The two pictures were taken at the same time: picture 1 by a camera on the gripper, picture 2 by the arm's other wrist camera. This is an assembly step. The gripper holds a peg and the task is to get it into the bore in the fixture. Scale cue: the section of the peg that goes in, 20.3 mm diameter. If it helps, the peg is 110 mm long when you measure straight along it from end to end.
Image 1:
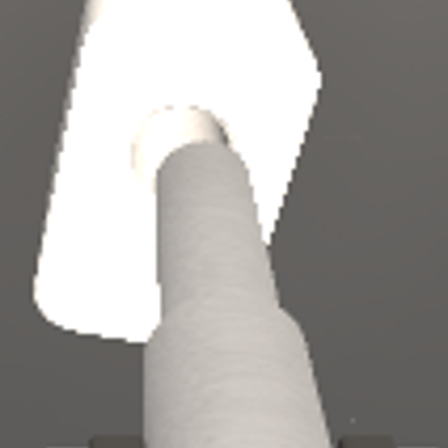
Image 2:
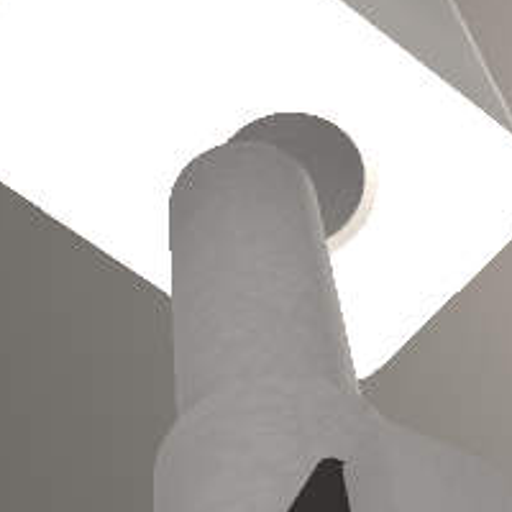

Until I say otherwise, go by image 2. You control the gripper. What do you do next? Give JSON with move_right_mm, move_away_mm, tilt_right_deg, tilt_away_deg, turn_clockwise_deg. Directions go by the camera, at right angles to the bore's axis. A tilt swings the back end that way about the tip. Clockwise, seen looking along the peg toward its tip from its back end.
{"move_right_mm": 6.6, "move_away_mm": -0.8, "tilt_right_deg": 0, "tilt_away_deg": 0, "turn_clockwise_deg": 0}
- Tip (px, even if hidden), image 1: (202, 180)
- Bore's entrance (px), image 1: (181, 159)
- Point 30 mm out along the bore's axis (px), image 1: (187, 230)
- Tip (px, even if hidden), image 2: (241, 201)
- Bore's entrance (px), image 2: (288, 188)
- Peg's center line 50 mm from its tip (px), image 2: (268, 408)
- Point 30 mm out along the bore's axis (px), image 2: (309, 299)
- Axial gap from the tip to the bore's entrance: 0.2 mm
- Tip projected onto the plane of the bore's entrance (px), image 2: (241, 201)
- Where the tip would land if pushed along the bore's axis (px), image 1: (202, 180)
